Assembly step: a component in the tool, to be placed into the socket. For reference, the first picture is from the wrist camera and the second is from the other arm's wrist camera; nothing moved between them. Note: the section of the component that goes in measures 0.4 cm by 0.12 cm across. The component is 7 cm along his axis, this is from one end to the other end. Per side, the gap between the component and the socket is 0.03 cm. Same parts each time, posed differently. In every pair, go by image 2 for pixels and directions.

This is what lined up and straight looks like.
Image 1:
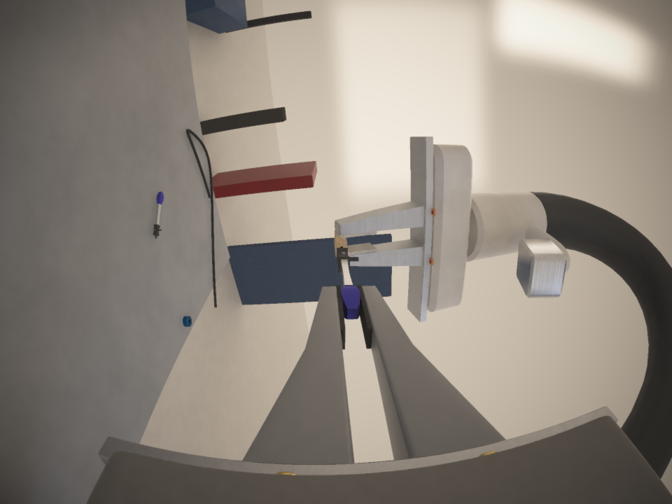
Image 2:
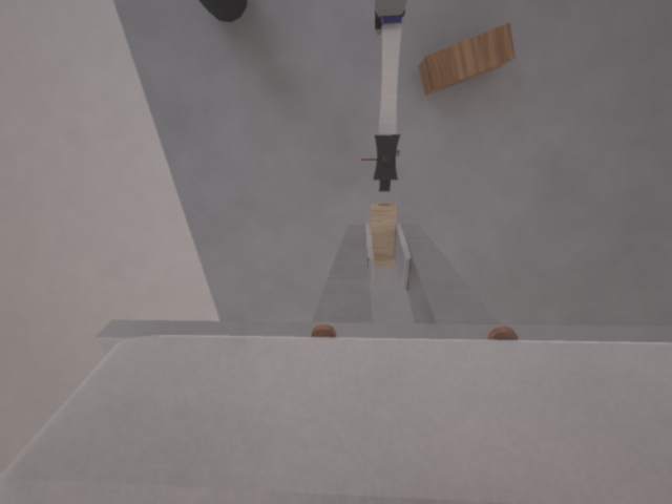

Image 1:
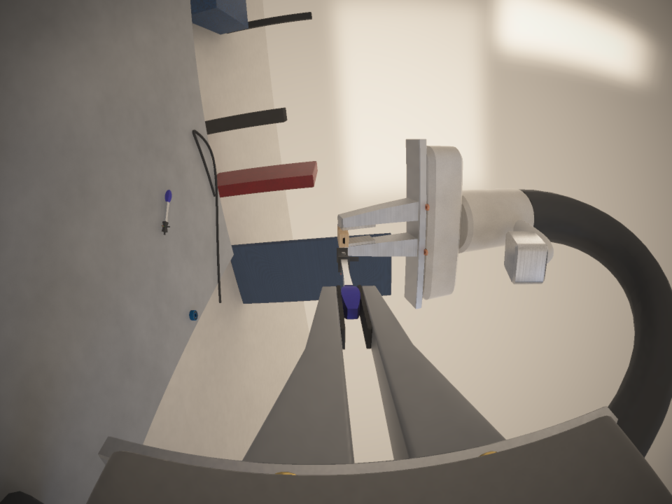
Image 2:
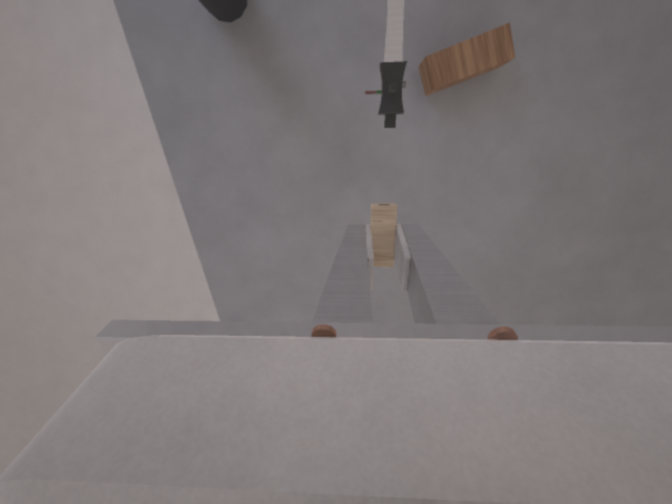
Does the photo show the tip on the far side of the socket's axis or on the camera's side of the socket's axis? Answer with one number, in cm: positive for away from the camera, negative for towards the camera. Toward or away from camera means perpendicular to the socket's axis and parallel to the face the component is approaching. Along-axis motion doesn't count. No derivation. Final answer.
0.3
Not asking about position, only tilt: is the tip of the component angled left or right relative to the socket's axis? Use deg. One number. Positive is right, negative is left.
0
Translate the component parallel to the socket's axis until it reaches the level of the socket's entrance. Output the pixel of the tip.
(386, 203)
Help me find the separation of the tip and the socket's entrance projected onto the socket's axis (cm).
2.6

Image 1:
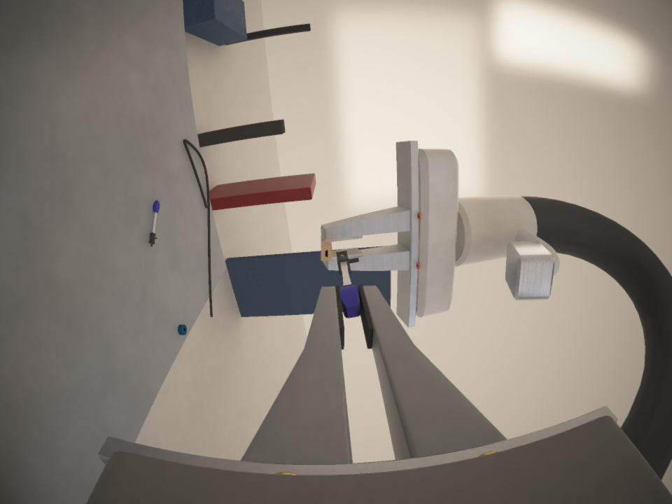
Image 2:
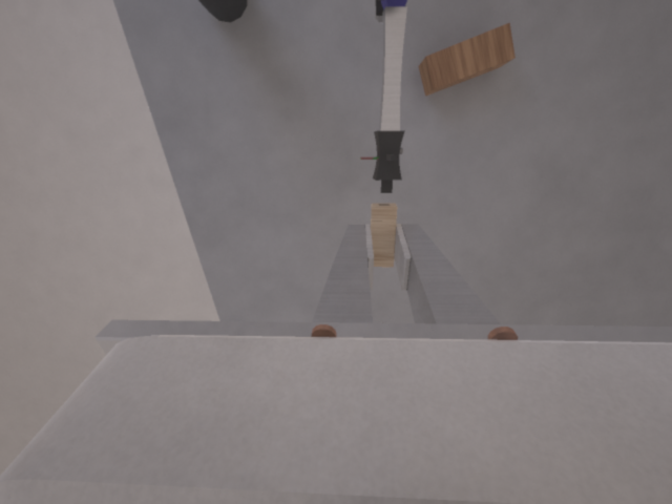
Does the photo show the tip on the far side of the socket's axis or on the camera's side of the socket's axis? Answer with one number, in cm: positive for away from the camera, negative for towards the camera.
-0.9
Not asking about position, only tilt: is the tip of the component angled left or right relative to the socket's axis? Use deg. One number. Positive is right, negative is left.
0
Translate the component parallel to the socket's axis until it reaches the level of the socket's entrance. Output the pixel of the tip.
(385, 209)
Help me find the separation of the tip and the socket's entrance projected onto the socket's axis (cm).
0.6

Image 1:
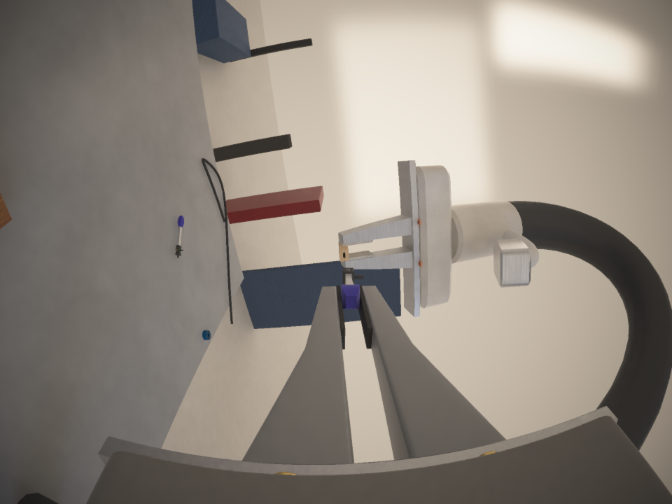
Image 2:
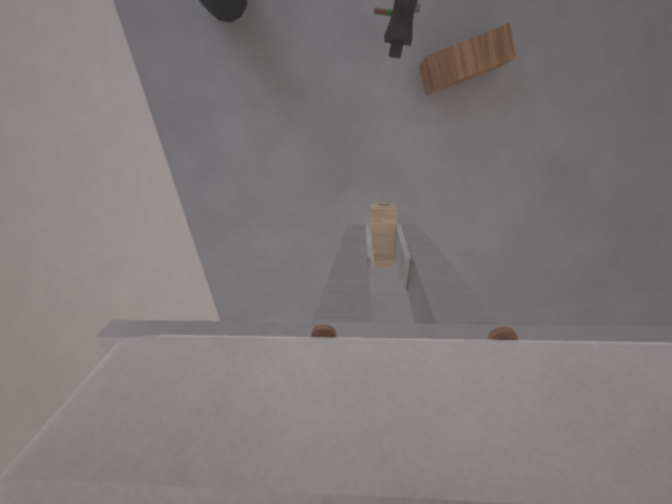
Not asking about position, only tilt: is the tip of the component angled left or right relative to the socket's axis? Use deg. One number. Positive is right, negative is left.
-10
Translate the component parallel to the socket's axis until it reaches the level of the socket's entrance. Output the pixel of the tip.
(387, 204)
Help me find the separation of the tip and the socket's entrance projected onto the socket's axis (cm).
4.7

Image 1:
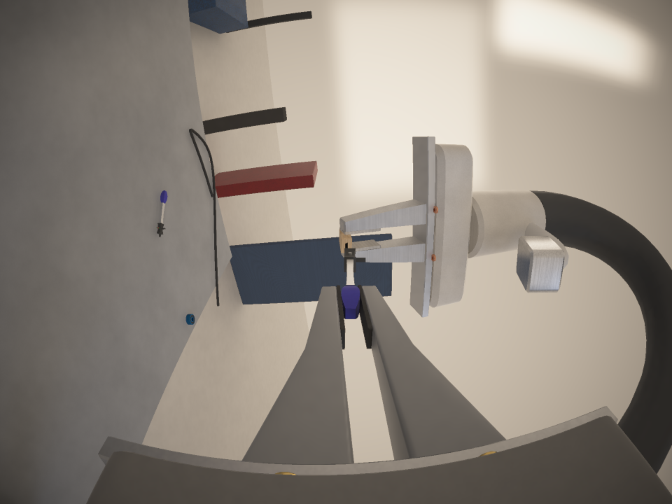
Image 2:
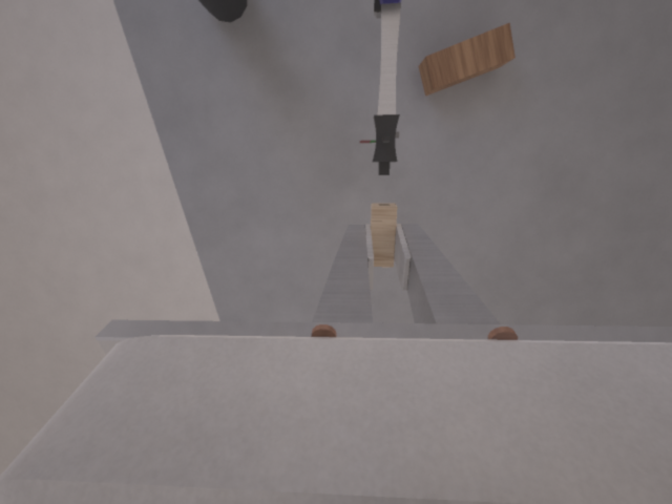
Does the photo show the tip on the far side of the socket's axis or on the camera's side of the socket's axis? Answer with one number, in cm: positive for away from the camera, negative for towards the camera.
-0.1
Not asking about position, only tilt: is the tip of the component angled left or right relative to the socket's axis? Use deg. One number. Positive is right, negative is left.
0
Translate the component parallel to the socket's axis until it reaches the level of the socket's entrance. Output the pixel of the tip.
(382, 205)
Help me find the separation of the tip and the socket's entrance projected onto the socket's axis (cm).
1.1

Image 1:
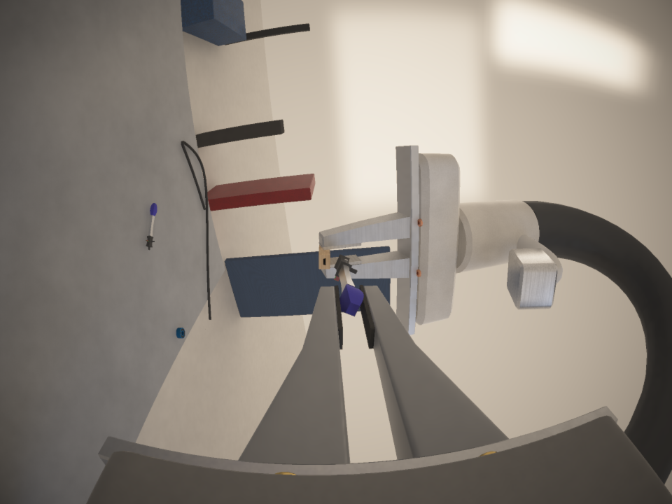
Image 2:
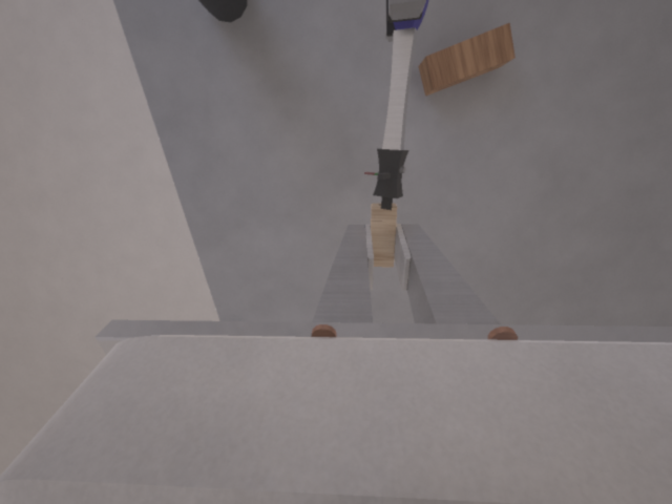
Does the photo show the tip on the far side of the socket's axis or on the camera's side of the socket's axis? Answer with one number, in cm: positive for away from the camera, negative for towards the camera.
-1.0
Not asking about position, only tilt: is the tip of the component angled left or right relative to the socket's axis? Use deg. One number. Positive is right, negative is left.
-3
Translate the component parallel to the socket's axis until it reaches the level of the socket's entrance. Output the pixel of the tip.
(386, 210)
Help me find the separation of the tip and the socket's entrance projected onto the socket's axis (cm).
0.0
